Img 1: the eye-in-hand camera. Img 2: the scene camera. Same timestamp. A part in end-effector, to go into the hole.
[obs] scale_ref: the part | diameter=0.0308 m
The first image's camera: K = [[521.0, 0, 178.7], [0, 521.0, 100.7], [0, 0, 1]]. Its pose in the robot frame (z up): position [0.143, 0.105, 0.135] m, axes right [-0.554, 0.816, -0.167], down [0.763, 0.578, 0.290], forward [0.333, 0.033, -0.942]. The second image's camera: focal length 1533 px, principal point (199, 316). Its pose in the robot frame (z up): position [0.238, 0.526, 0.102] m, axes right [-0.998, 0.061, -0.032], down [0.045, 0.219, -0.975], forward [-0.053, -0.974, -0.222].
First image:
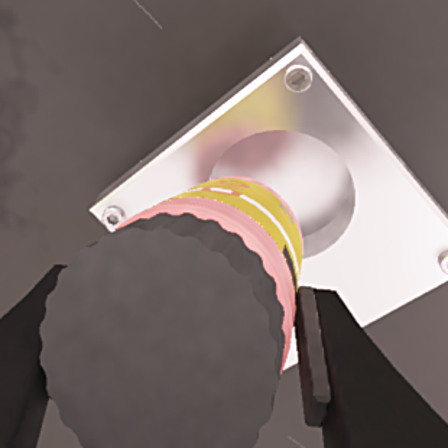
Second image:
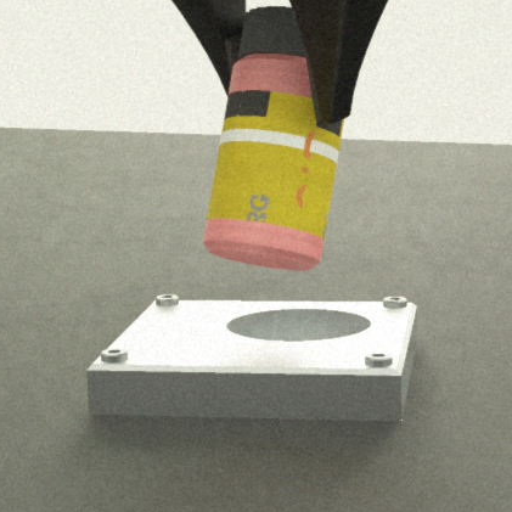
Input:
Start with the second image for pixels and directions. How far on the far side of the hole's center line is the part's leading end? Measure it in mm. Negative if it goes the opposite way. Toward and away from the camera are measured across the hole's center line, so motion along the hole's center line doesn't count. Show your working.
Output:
The second image: leading end at (260, 260), hole at (298, 324)
The first image: leading end at (235, 241), hole at (279, 198)
Let g be the gap along the axis, d the offset away from the second image's camera, and s the offset to the right in the second image
s ≈ -9.5 mm
In the second image it looks 16.7 mm out along the axis: 0.97 g + 0.23 d = 16.7
In the first image it looks 9.9 mm out along the axis: 0.46 g - 0.63 d - 0.63 s = 9.9
Solving: g = 15.9 mm, d = 5.4 mm
Answer: 5.4

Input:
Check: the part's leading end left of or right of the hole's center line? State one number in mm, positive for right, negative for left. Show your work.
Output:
Leading end at (260, 260), hole at (298, 324)
Gap along the axis ≈ 15.9 mm
Pushed straight in, it lands at (261, 320)
Its miss has a component of 36.9 px left
Scale that way ≈ 3.88 px/mm
Offset = 36.9 / 3.88 = 9.5 mm
Answer: -9.5

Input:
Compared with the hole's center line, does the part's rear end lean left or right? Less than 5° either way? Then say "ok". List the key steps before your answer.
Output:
Leading end at (260, 260)
50 mm back along its center line: (292, 71)
If it were straight, that would be at (255, 64)
The difference has a component of 36.5 px right
At about 3.92 px/mm, that's 36.5 / 3.92 = 9.3 mm
Its rear end leans asin(9.3 / 50) = 11° that way, so its leading end points left
Answer: Right

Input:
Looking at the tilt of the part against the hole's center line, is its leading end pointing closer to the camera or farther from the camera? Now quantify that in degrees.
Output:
18° closer
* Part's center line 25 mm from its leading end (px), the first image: (214, 269)
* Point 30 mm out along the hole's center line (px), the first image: (282, 267)
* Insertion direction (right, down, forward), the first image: [0.17, -0.29, 0.94]
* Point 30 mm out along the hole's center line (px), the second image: (296, 208)
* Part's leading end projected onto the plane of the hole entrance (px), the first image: (239, 208)

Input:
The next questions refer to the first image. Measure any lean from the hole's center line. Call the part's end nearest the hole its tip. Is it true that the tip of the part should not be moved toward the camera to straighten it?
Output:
No

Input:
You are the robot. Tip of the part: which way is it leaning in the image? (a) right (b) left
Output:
a

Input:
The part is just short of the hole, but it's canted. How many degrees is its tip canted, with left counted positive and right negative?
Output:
-6°
